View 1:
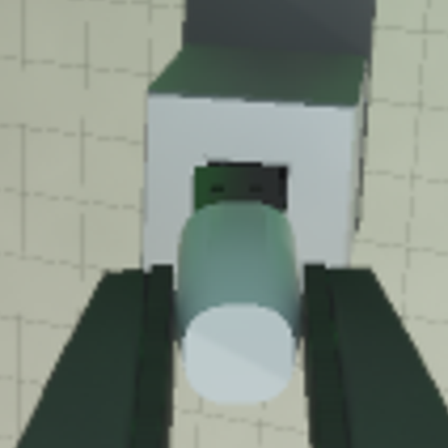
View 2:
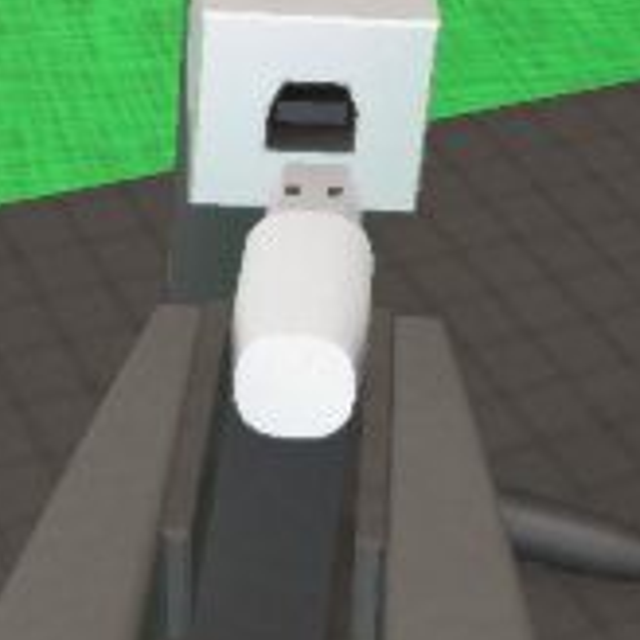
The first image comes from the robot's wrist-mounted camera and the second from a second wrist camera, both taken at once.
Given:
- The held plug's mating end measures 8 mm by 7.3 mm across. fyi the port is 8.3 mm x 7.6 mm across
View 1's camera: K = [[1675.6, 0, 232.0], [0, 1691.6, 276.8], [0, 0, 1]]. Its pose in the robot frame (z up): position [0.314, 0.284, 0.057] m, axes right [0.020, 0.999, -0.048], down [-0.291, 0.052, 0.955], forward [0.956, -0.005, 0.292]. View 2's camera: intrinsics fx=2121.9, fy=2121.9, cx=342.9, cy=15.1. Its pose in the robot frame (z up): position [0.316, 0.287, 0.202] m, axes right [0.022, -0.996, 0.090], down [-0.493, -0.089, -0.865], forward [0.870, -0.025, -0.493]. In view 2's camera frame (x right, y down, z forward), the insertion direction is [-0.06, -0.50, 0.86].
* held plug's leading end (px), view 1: (236, 202)
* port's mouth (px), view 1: (246, 199)
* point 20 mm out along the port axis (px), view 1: (223, 253)
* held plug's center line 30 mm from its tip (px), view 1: (238, 349)
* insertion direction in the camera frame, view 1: [0.11, -0.29, 0.95]
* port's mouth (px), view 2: (312, 117)
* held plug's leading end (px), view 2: (315, 200)
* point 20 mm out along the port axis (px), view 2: (324, 248)
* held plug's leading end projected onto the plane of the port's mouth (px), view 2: (310, 137)
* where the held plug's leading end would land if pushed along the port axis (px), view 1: (247, 177)
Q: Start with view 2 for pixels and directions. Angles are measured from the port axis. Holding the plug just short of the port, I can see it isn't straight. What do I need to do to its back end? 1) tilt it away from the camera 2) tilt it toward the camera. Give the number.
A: 1
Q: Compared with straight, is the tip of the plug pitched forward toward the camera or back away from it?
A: The tip is pitched back away from the camera.
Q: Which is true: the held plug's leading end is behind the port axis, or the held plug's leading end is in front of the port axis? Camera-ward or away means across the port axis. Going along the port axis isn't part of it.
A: behind
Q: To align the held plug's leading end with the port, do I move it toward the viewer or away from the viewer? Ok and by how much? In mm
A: toward, 2 mm
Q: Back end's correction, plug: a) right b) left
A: a
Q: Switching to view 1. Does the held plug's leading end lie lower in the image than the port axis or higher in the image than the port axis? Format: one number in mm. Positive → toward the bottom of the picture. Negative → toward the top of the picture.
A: -2
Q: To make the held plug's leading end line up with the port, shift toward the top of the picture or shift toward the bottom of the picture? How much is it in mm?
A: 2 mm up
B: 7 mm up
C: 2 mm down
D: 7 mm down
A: C
